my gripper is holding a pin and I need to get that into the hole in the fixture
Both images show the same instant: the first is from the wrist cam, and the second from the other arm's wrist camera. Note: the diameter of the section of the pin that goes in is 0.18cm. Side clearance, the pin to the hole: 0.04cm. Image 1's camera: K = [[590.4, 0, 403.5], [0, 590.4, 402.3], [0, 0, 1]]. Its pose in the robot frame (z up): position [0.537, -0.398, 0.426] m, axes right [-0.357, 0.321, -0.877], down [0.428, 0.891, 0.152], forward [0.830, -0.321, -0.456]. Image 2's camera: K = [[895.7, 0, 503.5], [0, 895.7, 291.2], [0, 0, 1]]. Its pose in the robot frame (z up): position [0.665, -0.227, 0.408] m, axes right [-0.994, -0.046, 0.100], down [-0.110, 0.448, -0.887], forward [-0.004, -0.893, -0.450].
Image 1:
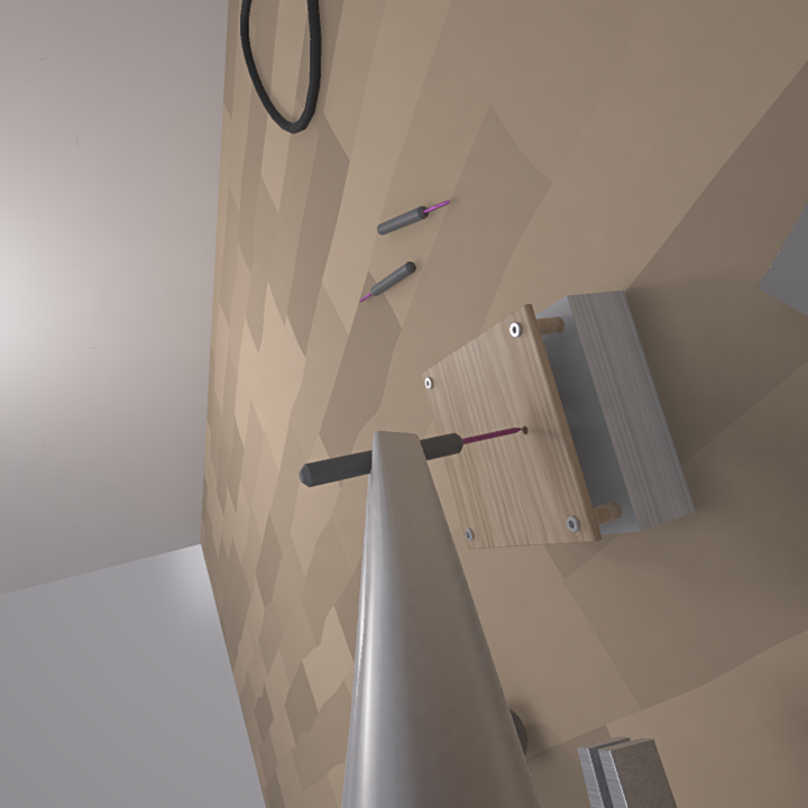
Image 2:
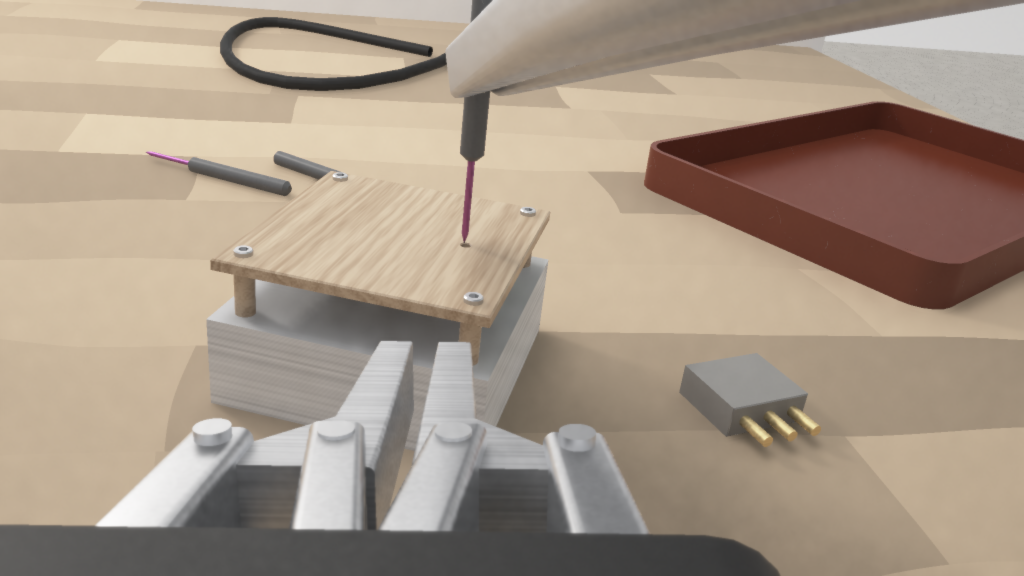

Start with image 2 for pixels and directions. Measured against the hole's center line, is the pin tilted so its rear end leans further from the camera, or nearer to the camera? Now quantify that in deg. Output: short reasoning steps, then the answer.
If it were straight, the pin would be seen about 66° from end-on
It's seen about 66° from end-on
Its rear end leans 66 - 66 = 0°
Answer: 0 deg

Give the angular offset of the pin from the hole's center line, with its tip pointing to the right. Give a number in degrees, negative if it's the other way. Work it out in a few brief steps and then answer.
Tip at (464, 242)
30 mm back along its center line: (474, 129)
If it were straight, that would be at (474, 129)
The difference has a component of 0.0 px to the left
At about 4.15 px/mm, that's 0.0 / 4.15 = 0.0 mm
Its rear end leans asin(0.0 / 30) = 0° that way
Answer: 0
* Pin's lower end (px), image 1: (522, 428)
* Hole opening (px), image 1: (524, 430)
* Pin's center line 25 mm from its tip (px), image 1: (452, 443)
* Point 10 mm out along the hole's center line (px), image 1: (498, 436)
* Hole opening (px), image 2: (465, 245)
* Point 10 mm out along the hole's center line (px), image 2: (469, 208)
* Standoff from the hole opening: 0.2 mm
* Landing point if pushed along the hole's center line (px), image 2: (464, 243)
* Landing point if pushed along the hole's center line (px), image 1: (522, 428)

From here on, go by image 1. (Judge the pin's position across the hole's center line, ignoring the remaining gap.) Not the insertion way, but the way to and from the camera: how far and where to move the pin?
0.7 mm closer to the camera

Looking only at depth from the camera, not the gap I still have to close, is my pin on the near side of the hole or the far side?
It's on the far side.
